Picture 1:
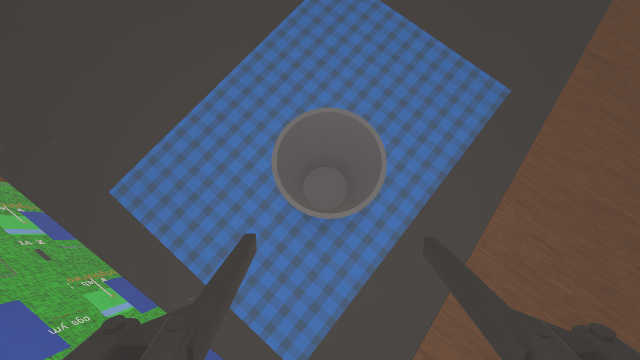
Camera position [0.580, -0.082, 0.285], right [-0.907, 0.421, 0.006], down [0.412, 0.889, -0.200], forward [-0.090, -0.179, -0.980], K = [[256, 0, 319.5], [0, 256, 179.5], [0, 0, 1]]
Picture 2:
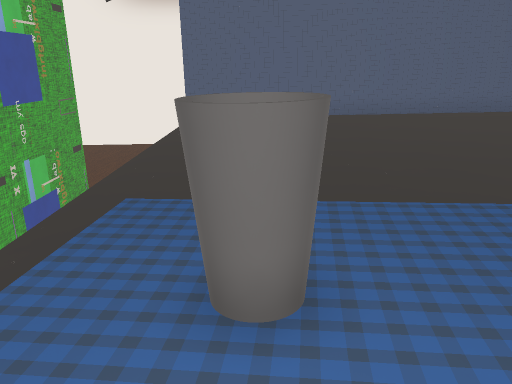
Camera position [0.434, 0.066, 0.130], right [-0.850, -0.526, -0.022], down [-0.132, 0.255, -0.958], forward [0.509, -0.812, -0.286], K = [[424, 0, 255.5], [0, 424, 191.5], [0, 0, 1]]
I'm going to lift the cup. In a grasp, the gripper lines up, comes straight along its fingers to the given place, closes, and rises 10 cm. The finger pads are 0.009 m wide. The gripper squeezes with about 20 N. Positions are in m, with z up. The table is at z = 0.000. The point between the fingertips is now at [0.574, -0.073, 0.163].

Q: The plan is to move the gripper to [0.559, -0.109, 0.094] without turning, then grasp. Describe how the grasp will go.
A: It's held firmly, and lifts cleanly.

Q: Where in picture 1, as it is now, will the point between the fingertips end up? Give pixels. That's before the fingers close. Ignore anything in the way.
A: [328, 187]

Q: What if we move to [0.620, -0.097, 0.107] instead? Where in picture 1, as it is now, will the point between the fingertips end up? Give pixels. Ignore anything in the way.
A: [255, 236]

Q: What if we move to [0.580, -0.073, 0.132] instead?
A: [325, 246]

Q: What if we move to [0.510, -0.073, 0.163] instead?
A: [459, 186]

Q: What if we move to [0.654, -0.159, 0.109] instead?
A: [177, 175]
